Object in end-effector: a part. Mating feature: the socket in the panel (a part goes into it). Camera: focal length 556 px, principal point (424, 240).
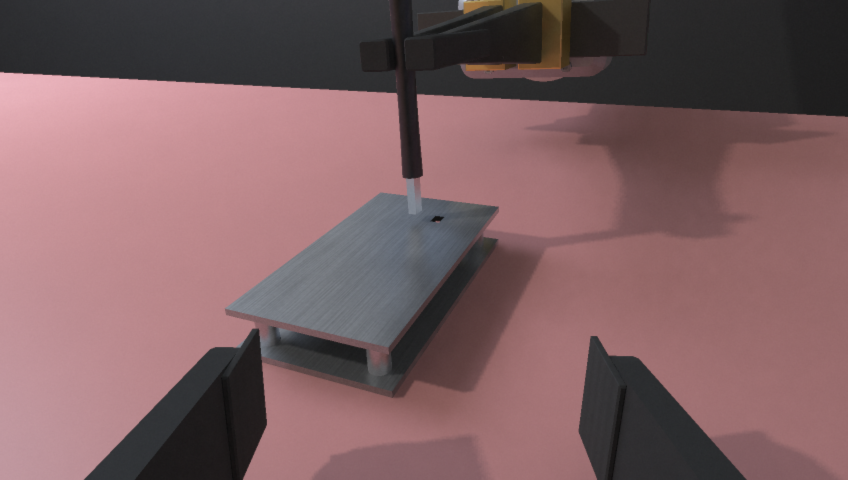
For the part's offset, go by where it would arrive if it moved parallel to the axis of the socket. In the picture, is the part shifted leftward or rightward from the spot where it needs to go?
It's shifted leftward.
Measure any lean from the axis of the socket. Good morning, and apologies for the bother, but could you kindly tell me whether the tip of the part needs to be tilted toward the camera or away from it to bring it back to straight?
Away
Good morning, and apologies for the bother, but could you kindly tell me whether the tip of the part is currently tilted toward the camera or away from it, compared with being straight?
Toward
